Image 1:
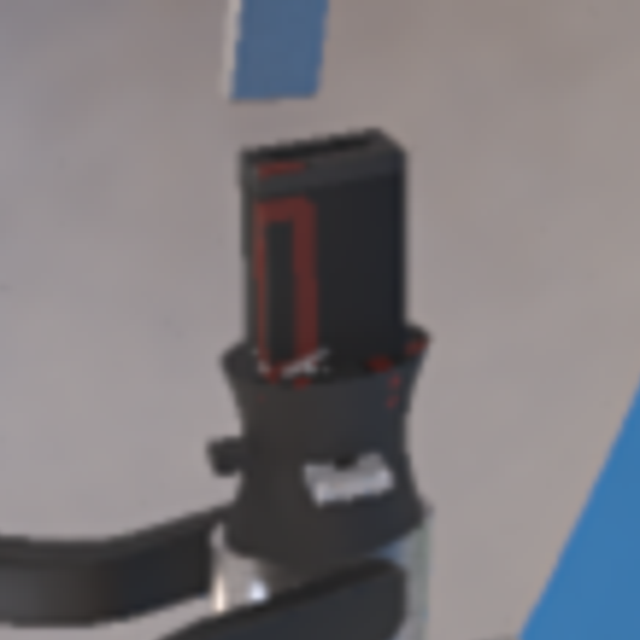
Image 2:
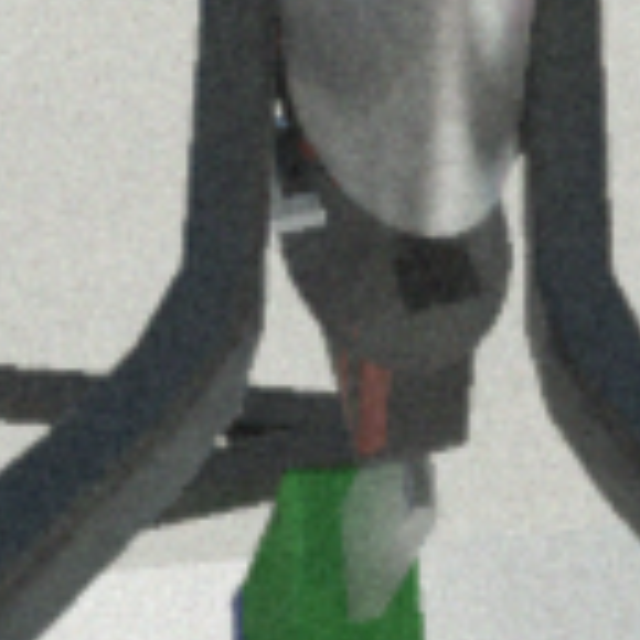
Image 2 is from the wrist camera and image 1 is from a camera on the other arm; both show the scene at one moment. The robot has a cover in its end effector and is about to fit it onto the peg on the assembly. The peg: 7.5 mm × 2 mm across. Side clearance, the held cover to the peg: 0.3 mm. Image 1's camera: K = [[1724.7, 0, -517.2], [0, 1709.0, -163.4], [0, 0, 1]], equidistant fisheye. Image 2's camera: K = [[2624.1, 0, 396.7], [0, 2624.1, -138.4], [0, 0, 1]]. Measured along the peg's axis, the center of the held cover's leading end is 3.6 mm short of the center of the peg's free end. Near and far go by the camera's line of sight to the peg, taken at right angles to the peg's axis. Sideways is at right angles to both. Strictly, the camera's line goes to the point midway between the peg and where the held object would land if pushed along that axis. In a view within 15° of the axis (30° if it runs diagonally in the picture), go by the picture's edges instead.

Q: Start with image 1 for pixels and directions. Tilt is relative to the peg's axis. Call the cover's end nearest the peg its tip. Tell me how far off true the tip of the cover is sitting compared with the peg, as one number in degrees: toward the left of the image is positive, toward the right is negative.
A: 10°

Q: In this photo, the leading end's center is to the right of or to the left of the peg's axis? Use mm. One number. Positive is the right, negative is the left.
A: 4.6

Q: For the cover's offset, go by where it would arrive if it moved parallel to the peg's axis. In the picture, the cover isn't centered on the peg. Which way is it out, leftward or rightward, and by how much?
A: Rightward, 4.6 mm

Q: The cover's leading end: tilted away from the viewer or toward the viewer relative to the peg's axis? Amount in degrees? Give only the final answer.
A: 3 degrees away

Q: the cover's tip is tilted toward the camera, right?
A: no

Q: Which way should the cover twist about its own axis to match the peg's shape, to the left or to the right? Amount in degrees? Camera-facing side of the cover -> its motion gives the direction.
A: 9 degrees right

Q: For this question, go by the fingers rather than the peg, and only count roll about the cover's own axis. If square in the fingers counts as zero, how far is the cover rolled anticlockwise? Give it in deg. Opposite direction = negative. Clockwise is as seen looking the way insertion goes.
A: 16
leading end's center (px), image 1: (321, 148)
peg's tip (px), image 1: (268, 98)
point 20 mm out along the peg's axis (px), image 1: (235, 333)
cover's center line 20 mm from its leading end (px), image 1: (326, 387)
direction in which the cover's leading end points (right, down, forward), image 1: [-0.15, -0.99, -0.07]
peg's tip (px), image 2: (418, 453)
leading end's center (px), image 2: (387, 367)
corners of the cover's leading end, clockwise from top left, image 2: (308, 291), (415, 267), (469, 447), (358, 474)
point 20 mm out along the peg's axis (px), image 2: (481, 336)
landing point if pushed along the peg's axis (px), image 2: (378, 388)
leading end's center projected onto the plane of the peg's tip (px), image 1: (327, 104)

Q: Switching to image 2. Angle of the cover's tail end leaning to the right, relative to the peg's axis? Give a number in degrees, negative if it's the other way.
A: -10
